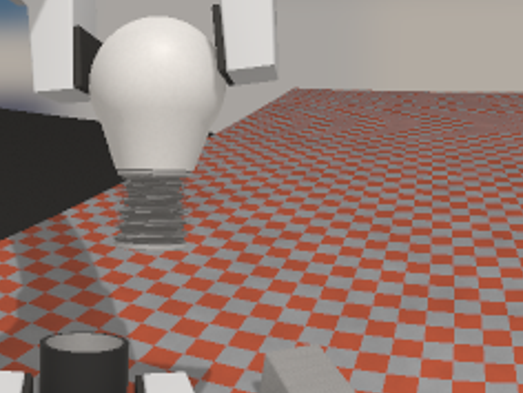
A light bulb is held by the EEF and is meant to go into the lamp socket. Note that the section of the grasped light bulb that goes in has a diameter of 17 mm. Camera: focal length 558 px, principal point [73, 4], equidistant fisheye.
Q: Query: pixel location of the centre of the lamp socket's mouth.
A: [84, 342]
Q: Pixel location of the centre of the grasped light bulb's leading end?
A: [150, 247]
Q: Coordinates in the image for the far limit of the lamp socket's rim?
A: [86, 333]
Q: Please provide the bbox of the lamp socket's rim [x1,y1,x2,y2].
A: [45, 333, 123, 352]
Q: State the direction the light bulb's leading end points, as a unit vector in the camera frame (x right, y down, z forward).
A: [-0.06, 0.95, -0.31]
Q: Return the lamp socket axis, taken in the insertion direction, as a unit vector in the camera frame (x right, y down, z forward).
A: [-0.02, 0.94, -0.34]
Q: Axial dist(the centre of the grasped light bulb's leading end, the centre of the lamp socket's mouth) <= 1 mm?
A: No
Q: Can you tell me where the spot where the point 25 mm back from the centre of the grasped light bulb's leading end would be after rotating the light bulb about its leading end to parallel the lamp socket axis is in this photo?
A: [150, 134]
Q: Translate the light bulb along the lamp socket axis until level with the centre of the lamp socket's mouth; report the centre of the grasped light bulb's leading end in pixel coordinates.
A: [149, 348]
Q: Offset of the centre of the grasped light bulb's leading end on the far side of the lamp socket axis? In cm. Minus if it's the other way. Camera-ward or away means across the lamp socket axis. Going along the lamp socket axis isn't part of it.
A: -0.52
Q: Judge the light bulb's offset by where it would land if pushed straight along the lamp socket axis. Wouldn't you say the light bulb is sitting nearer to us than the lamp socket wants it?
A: Yes
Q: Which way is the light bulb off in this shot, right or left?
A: It's off to the right.
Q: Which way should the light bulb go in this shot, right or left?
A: It should go left.
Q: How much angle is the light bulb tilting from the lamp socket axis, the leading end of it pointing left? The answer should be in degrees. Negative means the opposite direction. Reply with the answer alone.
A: 3
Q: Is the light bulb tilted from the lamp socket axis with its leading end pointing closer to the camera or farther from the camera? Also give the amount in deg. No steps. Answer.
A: 1° farther
